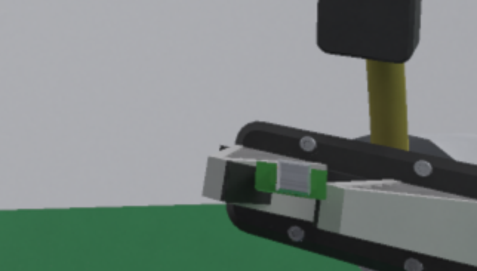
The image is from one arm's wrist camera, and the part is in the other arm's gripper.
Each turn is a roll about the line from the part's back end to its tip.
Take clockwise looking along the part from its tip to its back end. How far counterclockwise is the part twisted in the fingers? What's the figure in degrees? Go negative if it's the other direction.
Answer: 5
